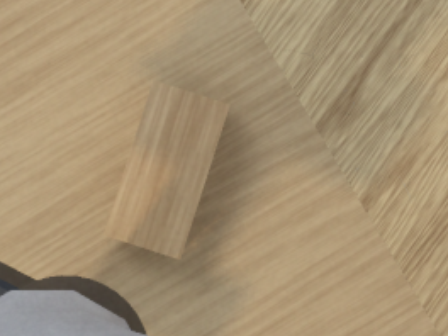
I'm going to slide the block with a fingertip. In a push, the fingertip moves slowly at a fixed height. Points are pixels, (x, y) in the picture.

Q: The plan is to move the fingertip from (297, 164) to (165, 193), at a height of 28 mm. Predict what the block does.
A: It slides, and turns clockwise by about 25° (seen from above).
